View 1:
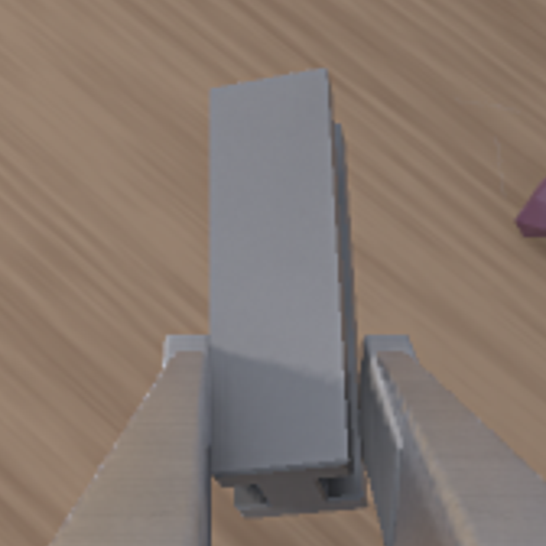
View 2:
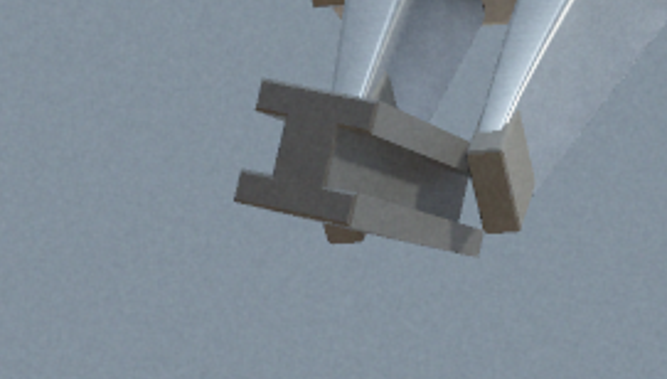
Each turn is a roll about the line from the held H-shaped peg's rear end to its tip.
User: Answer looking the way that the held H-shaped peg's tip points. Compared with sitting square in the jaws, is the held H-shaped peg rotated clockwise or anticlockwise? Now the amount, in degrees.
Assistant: 15° anticlockwise
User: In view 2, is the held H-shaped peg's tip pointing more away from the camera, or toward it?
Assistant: toward
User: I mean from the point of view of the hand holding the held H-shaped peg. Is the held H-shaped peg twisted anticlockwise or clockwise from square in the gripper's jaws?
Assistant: anticlockwise
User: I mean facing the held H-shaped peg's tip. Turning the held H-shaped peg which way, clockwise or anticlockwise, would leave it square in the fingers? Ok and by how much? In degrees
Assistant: 15° anticlockwise
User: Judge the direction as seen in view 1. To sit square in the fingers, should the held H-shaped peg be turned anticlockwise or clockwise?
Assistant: clockwise
